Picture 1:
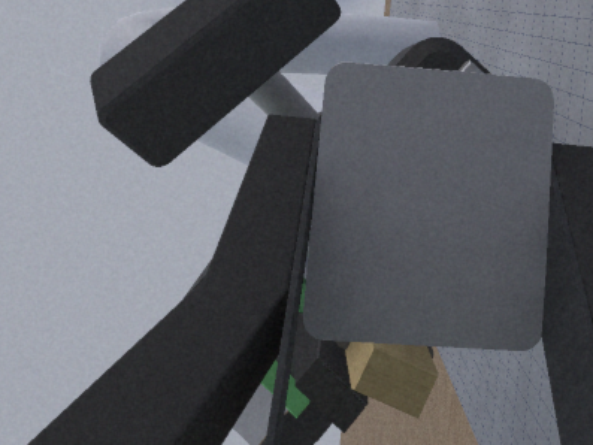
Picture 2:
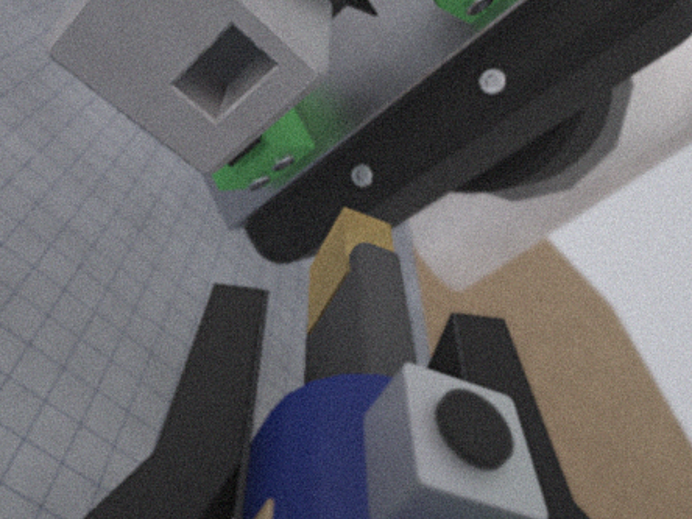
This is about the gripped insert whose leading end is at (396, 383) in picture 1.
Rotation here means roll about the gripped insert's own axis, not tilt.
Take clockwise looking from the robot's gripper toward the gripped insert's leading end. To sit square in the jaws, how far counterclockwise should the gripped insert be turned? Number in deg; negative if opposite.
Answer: 16
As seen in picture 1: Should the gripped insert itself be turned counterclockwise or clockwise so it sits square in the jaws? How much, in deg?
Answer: Clockwise, 16 deg
